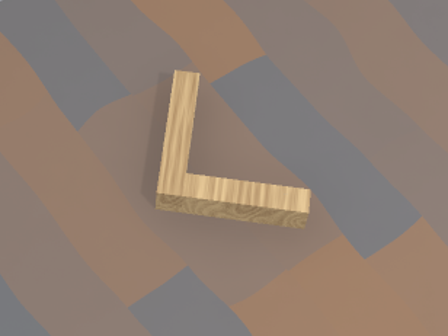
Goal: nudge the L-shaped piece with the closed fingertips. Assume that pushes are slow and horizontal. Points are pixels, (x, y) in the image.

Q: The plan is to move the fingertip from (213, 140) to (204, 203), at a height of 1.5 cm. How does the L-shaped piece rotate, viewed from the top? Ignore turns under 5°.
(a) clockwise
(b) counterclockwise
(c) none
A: c
